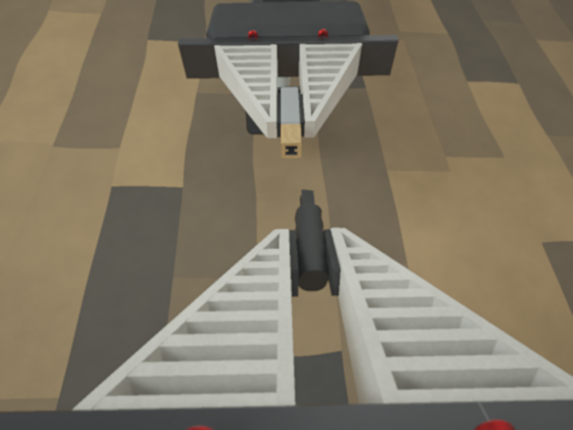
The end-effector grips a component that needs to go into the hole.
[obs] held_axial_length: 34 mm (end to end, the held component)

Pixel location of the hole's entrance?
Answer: (291, 150)
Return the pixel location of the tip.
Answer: (306, 194)
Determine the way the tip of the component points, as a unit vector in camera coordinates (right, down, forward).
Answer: [-0.01, -0.69, 0.72]
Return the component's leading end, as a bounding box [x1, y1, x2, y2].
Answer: [299, 188, 313, 199]
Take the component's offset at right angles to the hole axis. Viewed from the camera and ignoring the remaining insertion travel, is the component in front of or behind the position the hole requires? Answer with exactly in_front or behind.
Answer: in_front
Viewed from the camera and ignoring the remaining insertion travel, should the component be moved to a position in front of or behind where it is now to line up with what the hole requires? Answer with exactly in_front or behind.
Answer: behind
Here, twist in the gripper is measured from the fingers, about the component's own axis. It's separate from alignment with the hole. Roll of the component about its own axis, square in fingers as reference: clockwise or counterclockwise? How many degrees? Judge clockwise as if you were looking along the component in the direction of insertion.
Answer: Hard to tell from this view: somewhere between 30 deg clockwise and 0 deg. A closer look or another angle would help.
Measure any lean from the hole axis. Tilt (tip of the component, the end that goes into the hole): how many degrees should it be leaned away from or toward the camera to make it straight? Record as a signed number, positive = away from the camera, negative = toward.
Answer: -8°
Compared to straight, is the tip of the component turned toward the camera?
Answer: No
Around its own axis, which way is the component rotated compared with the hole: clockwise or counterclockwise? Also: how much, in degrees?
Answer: Hard to tell from this view: somewhere between 30 deg clockwise and 0 deg. A closer look or another angle would help.
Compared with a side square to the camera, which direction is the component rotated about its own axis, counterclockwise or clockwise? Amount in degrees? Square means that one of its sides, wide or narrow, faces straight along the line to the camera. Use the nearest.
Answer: Hard to tell from this view: probably between 34 deg clockwise and 4 deg clockwise. A closer look or another angle would help.
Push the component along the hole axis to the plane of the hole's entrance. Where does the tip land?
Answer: (302, 141)
